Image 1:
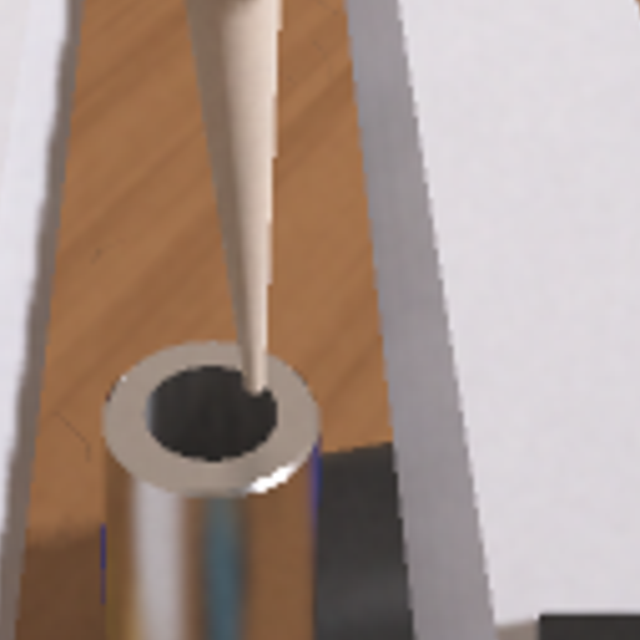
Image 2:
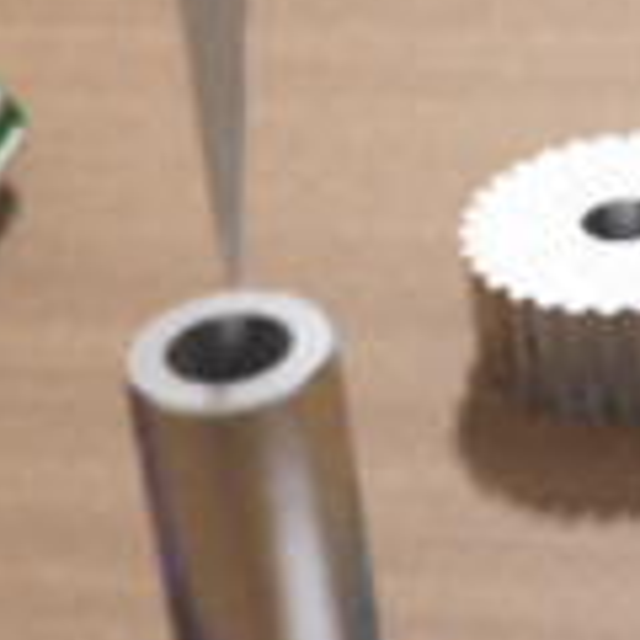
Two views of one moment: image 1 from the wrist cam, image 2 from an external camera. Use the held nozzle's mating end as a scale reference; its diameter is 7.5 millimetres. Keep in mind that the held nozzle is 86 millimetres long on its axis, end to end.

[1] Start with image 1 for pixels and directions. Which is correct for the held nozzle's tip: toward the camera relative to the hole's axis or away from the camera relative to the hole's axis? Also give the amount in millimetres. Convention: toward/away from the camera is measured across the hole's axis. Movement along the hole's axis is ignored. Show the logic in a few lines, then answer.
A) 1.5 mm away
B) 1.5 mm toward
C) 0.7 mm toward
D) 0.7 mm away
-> Image 1: tip at (254, 386), hole at (211, 412)
Image 2: tip at (232, 282), hole at (229, 348)
Let g be the gap along the axis, d the offset away from image 1's camera, and s the offset to the right in image 1
s ≈ 3.3 mm
In image 1 it looks 1.8 mm out along the axis: 0.75 g + 0.66 d - 0.01 s = 1.8
In image 2 it looks 1.1 mm across the axis (right is positive): -0.99 d - 0.13 s = 1.1
Solving: g = 3.8 mm, d = -1.5 mm
So: B
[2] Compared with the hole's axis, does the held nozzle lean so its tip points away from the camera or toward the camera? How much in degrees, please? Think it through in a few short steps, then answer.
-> If it were straight, the held nozzle would be seen about 49° from end-on
It's seen about 46° from end-on
Its upper end leans 49 - 46 = 3° toward the camera, so its tip points away from the camera
So: away, 3 deg
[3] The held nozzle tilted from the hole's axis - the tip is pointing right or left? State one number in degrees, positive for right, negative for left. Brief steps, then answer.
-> Tip at (254, 386)
30 mm back along its center line: (235, 59)
If it were straight, that would be at (257, 42)
The difference has a component of 21.9 px left
At about 14.11 px/mm, that's 21.9 / 14.11 = 1.6 mm
Its upper end leans asin(1.6 / 30) = 3° that way, so its tip points right
So: 3
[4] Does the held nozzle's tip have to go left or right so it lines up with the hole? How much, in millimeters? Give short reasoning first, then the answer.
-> Tip at (254, 386), hole at (211, 412)
Gap along the axis ≈ 3.8 mm
Pushed straight in, it lands at (254, 426)
Its miss has a component of 43.0 px right
Scale that way ≈ 12.96 px/mm
Offset = 43.0 / 12.96 = 3.3 mm
So: left, 3.3 mm
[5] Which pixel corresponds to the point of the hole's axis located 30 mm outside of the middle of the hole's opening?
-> (211, 76)
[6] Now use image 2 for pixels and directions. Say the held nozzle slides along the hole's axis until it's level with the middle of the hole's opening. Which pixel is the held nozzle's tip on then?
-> (238, 322)
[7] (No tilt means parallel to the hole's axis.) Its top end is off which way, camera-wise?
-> Toward the camera.
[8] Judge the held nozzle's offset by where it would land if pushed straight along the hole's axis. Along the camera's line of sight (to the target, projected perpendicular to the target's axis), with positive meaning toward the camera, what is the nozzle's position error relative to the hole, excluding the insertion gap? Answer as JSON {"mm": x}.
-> {"mm": -3.5}
